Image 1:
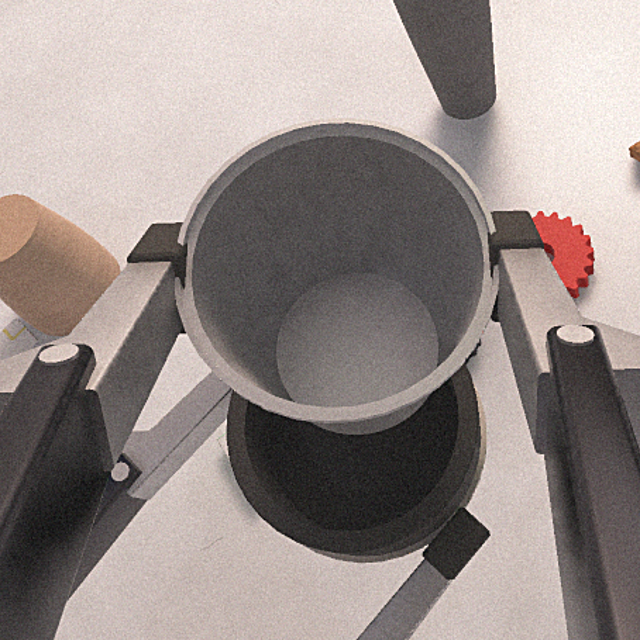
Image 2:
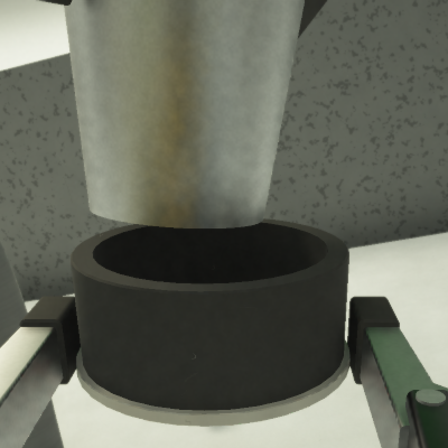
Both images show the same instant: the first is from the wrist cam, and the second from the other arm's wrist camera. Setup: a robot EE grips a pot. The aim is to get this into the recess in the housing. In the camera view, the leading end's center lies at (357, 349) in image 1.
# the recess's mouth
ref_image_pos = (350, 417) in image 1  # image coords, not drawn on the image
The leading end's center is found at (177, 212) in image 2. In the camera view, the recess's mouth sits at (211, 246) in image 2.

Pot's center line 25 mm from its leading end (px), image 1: (350, 316)
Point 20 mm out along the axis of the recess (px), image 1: (333, 399)
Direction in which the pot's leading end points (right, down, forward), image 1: [0.00, 0.36, 0.93]
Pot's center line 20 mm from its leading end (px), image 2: (180, 120)
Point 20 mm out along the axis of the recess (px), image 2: (208, 150)
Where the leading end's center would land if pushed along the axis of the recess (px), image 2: (178, 232)
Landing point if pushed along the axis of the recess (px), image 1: (360, 354)

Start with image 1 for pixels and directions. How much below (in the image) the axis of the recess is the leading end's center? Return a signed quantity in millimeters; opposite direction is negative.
-14.9

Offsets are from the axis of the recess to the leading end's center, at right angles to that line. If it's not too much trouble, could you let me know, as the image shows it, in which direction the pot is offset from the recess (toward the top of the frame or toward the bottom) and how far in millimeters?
Toward the top of the frame, 14.9 mm

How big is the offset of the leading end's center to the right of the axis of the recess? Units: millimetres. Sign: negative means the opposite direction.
2.1

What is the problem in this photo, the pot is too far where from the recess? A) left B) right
B

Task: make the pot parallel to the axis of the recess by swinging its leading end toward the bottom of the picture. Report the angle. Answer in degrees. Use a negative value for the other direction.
0

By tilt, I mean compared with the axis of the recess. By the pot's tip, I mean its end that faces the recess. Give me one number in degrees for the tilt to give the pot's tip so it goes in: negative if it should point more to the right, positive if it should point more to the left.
-6°

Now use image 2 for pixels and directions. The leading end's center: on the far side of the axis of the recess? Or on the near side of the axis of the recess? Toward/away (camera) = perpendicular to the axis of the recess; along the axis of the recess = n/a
Far side

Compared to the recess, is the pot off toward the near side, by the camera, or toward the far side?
Toward the far side, 13.3 mm.
